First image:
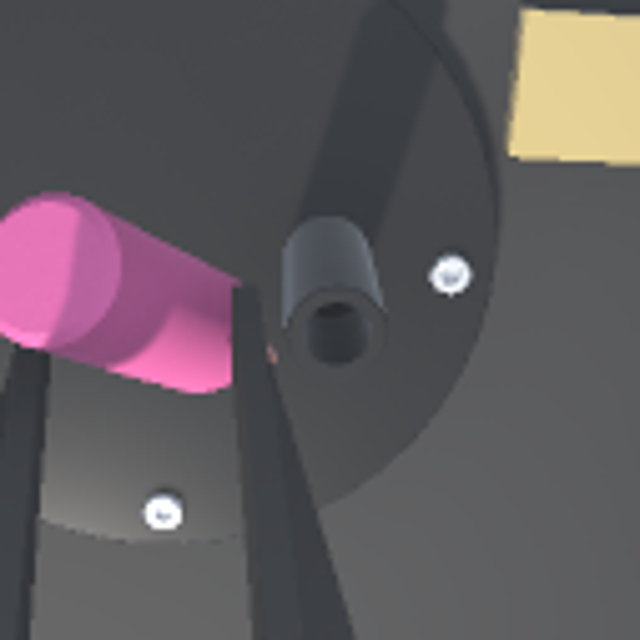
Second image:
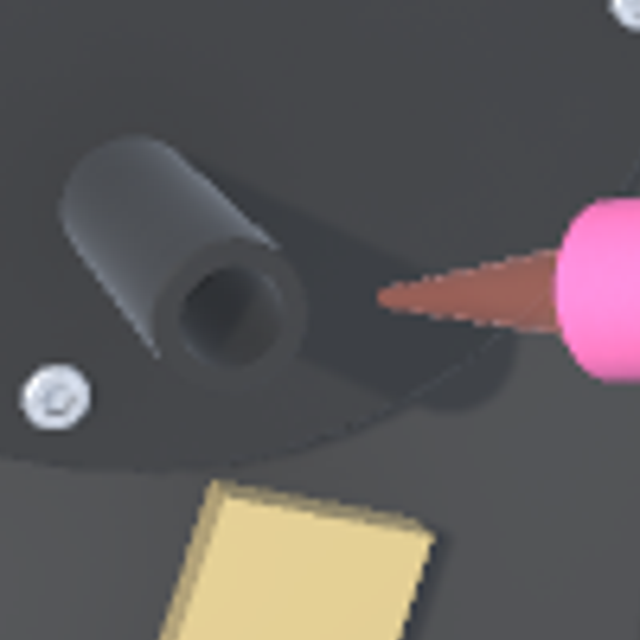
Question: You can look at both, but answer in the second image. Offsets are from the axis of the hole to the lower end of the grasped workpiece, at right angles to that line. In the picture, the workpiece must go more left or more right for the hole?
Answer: More left

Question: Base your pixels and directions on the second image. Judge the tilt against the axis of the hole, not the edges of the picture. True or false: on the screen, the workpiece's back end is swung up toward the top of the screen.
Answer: True

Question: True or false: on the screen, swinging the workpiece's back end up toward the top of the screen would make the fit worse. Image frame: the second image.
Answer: True

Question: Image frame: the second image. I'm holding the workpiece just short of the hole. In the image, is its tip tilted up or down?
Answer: Down

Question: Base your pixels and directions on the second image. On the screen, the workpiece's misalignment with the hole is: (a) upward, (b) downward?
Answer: (a) upward

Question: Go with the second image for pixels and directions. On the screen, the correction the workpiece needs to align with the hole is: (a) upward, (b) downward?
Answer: (b) downward

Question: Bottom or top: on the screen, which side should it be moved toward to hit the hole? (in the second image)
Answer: bottom

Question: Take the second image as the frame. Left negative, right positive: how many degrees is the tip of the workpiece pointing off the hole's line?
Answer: -30°
